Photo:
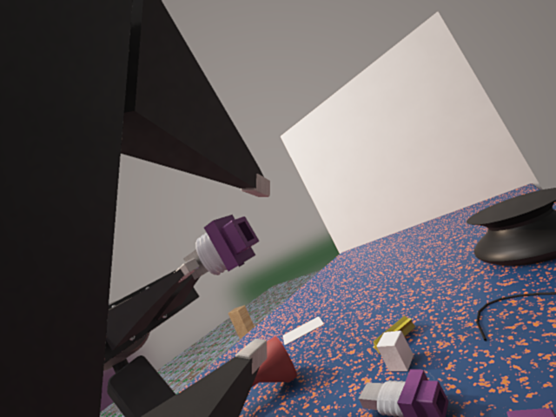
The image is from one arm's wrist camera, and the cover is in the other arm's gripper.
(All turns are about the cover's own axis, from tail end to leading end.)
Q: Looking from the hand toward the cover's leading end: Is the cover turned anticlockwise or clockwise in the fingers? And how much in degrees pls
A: 2° anticlockwise
